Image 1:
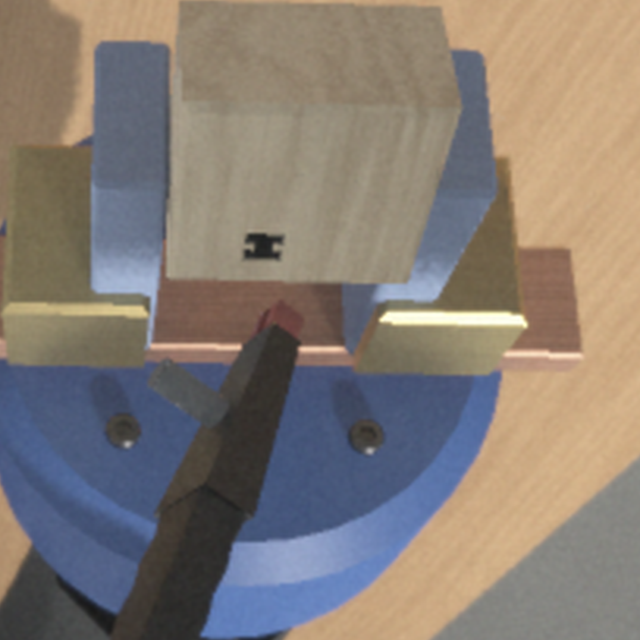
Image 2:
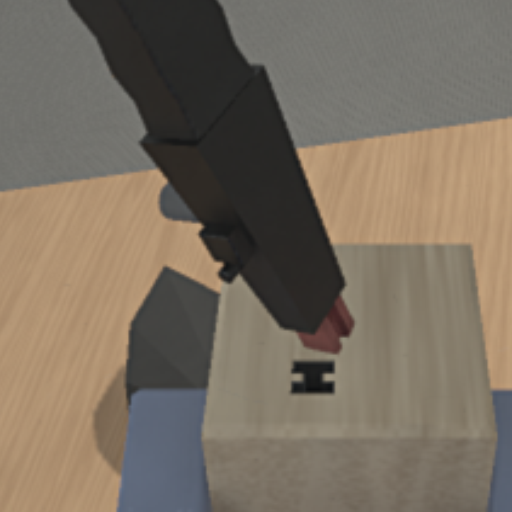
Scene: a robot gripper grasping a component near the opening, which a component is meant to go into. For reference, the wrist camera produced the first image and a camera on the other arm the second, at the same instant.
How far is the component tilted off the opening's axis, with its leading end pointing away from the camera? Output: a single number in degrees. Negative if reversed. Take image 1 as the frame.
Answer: 5
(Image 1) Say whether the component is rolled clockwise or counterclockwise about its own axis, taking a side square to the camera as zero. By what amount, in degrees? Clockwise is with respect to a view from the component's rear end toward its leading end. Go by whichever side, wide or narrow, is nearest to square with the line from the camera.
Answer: Can't tell exactly from this view: probably between 40 degrees clockwise and 7 degrees clockwise. A closer look or another angle would help.
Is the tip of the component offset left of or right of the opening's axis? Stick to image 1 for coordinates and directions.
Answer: right
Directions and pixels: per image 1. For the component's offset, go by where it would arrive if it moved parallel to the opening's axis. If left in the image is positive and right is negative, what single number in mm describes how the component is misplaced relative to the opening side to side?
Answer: -2 mm
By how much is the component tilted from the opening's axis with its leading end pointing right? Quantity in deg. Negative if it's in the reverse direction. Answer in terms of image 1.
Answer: 20
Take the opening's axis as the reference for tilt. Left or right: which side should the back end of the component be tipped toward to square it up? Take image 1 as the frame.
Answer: Right
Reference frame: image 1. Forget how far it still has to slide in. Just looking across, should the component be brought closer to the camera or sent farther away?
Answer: closer
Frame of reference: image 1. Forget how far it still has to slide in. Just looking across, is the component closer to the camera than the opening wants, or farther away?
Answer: farther away
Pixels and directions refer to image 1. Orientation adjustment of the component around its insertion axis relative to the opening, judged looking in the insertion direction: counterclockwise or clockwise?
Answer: counterclockwise
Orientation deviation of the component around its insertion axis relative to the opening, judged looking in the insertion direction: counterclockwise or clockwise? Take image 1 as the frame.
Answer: clockwise
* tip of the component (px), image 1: (283, 312)
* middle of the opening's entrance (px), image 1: (263, 247)
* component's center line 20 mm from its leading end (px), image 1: (225, 458)
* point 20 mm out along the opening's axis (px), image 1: (274, 399)
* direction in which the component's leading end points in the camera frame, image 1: [0.36, -0.74, 0.57]
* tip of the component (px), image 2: (332, 340)
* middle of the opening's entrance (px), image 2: (313, 377)
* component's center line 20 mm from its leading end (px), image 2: (241, 174)
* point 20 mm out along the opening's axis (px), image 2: (307, 220)
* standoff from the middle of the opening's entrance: 0.7 cm
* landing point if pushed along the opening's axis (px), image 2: (333, 393)
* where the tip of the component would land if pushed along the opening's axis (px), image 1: (279, 259)
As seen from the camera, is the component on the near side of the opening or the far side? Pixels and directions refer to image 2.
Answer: near
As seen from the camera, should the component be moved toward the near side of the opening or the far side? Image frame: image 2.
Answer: far
